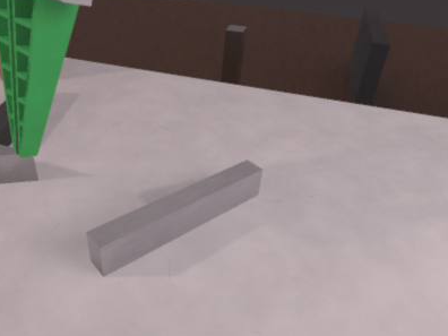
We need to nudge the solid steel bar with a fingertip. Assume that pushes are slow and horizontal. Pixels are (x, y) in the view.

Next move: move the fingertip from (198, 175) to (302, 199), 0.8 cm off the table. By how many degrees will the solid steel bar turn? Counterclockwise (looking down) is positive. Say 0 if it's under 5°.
-20

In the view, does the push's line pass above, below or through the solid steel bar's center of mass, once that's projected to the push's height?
Above it

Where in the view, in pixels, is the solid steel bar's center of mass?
(184, 210)
